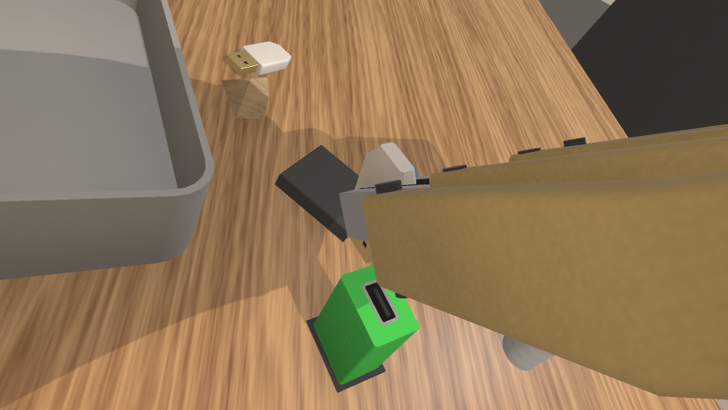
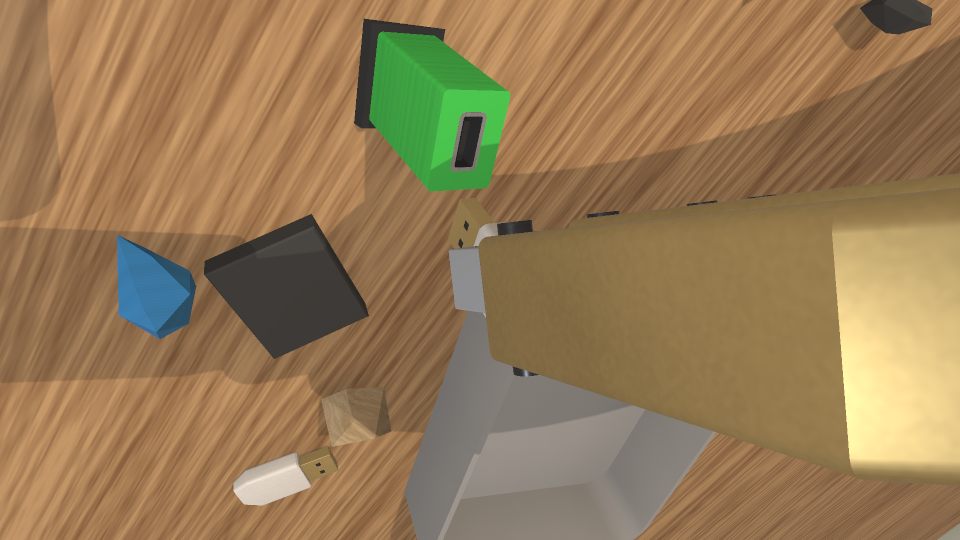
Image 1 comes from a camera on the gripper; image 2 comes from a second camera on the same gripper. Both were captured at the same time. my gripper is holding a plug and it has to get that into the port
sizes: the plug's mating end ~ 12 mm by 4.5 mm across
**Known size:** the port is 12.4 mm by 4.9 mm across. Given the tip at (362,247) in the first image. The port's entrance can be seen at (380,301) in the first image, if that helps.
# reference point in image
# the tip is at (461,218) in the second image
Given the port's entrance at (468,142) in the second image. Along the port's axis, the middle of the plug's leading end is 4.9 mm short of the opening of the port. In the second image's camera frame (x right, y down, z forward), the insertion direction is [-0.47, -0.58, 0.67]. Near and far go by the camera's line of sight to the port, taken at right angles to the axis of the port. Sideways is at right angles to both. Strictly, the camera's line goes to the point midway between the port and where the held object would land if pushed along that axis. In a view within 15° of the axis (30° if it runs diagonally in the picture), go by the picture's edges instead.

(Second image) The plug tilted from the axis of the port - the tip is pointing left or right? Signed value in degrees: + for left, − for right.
-5

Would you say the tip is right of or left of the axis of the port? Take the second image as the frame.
Left

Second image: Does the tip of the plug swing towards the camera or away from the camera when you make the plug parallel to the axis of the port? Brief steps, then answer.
If it were straight, the plug would be seen about 43° from end-on
It's seen about 49° from end-on
Its rear end leans 49 - 43 = 6° away from the camera, so its tip points towards the camera
Answer: Away

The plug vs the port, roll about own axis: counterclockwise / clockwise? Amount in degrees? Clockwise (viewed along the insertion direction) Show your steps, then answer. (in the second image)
Across its tip, its midline runs from (453,219) to (469,217)
Matched to the port, that would run from (453,219) to (469,217)
So it's rolled about 0°
Answer: 0°

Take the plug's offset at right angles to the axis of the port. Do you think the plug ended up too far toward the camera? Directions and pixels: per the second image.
No

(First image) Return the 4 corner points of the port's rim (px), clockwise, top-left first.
(364,286), (377,281), (396,317), (383,322)

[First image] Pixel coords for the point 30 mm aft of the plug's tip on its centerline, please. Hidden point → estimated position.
(388,179)

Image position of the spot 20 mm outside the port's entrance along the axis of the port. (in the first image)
(404,271)

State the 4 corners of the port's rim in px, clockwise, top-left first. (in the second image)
(464,116), (483,116), (472,166), (453,167)

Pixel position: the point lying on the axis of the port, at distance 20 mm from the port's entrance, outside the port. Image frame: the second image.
(513,185)

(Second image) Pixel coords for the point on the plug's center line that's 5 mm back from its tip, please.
(470,231)

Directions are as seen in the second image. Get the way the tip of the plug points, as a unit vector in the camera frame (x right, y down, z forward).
[-0.44, -0.67, 0.59]

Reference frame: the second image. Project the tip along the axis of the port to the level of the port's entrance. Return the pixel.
(452,207)

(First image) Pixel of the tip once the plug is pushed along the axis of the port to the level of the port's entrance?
(357,254)

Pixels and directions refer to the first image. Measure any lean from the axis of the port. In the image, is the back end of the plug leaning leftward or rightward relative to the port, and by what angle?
Leftward, 7°

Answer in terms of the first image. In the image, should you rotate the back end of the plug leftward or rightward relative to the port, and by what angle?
Rightward, 7°
